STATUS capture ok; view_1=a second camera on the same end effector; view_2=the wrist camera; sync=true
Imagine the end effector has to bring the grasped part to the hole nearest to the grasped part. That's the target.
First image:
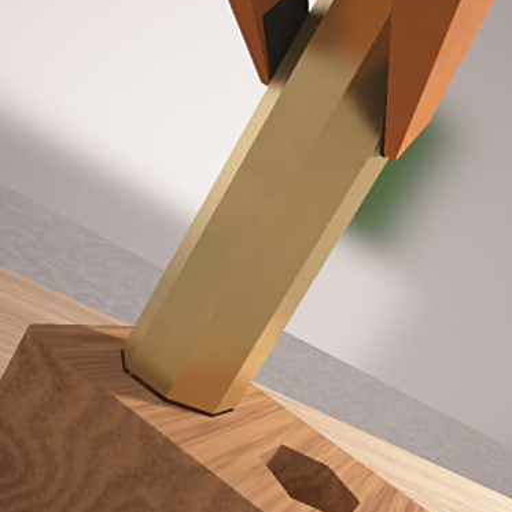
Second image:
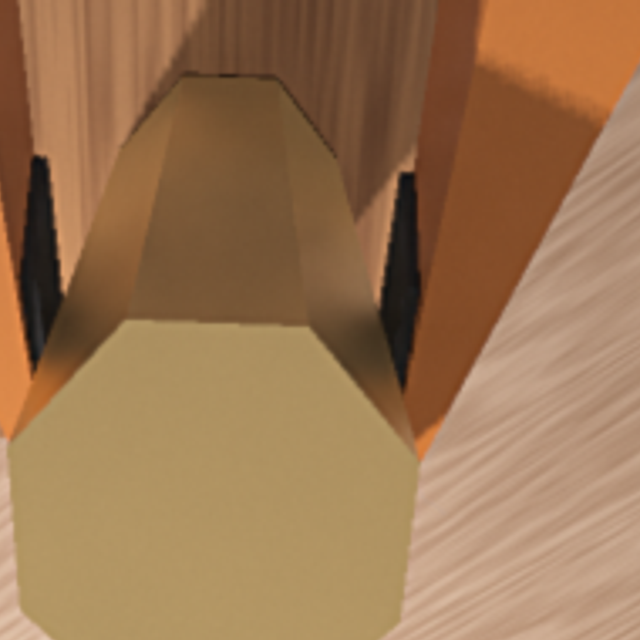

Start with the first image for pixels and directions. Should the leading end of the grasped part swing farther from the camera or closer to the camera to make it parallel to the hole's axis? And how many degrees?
0°
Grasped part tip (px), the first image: (181, 377)
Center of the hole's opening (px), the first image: (178, 380)
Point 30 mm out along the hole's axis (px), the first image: (228, 296)
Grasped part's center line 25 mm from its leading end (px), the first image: (222, 307)
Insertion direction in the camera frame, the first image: [-0.53, 0.83, 0.16]
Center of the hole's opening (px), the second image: (227, 204)
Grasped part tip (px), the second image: (226, 206)
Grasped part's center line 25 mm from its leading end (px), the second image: (225, 242)
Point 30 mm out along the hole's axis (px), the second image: (225, 248)
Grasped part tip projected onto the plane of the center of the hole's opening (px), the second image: (226, 204)
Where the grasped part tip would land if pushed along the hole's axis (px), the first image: (178, 380)
